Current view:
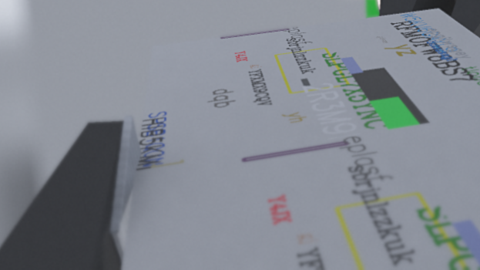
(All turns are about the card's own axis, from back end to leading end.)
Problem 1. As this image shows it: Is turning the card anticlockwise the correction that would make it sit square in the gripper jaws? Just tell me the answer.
No
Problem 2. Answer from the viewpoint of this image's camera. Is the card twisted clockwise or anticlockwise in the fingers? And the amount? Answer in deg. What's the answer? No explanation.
Anticlockwise, 5 degrees
